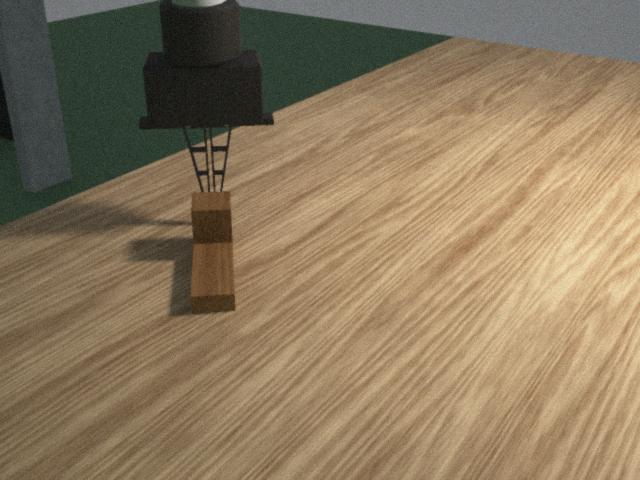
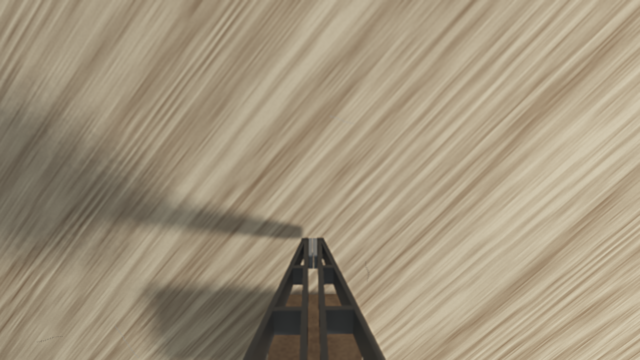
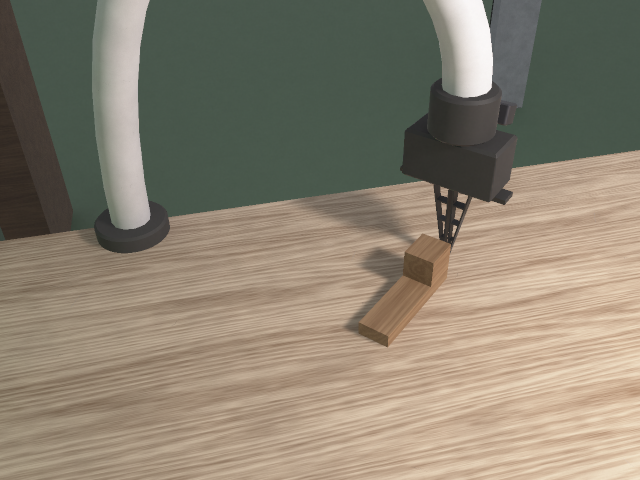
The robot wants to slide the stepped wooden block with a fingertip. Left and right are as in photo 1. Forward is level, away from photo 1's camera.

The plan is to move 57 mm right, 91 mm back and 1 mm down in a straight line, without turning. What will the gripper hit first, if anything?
The stepped wooden block
